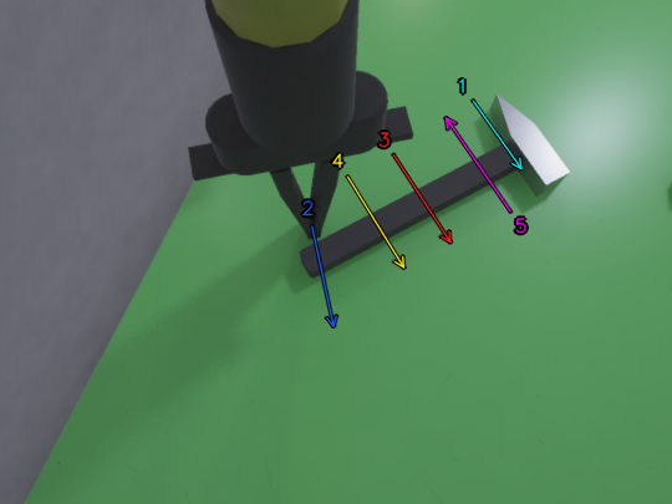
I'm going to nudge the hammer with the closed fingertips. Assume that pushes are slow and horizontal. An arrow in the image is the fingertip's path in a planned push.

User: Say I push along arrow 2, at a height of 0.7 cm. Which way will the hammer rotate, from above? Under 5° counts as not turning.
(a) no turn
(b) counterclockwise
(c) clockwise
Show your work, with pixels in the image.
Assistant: The push goes from (311, 225) to (333, 326).
In the image, it goes mostly down.
The center of mass is at (513, 158).
The push's line passes left of the center of mass.
Pushing down, left of the center of mass, turns it counterclockwise.
Answer: b
